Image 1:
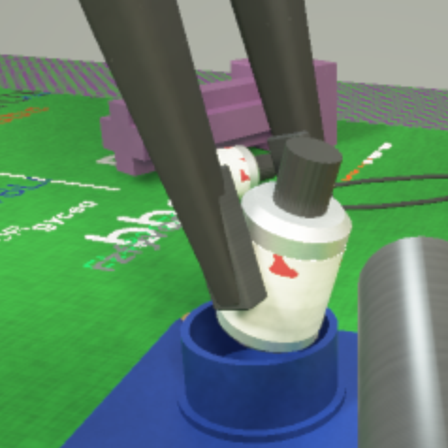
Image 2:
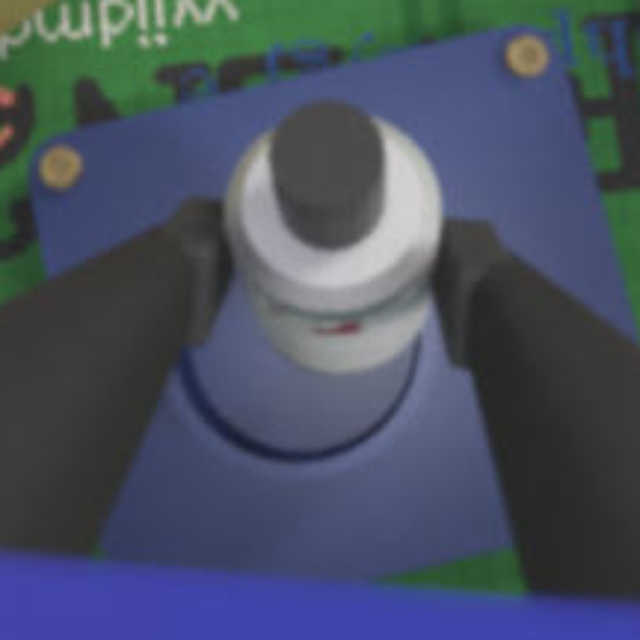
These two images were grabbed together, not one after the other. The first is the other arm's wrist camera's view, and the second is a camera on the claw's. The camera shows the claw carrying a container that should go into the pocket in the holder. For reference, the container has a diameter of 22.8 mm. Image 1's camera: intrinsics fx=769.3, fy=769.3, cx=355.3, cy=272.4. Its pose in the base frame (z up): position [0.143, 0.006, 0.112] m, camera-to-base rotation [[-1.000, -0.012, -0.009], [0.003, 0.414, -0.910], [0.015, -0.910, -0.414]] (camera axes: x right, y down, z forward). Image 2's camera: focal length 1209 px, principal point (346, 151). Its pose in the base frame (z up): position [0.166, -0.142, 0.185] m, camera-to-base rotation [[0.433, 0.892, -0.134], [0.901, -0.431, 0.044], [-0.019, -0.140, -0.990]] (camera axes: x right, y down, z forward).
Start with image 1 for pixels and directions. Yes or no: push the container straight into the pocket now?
No. Swing the container's rear end 14° left and 9° farther from the camera, pivoting on its leading end. Shift the container 8.0 mm farther from the camera. Then guide it straight in.
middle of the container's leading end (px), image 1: (266, 326)
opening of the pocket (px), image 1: (259, 324)
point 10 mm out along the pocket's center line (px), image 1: (258, 285)
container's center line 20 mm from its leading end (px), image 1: (287, 250)
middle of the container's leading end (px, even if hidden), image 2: (341, 292)
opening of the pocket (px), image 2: (296, 336)
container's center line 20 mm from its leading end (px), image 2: (335, 237)
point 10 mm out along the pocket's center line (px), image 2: (291, 337)
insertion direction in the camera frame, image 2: [0.02, 0.14, 0.99]
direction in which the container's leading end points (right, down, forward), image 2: [0.03, 0.41, 0.91]
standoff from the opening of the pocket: 3.8 mm
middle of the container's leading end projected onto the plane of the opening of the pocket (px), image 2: (341, 293)
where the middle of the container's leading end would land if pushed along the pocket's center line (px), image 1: (267, 341)
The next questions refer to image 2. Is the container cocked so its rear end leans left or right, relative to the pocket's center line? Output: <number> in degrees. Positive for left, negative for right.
1
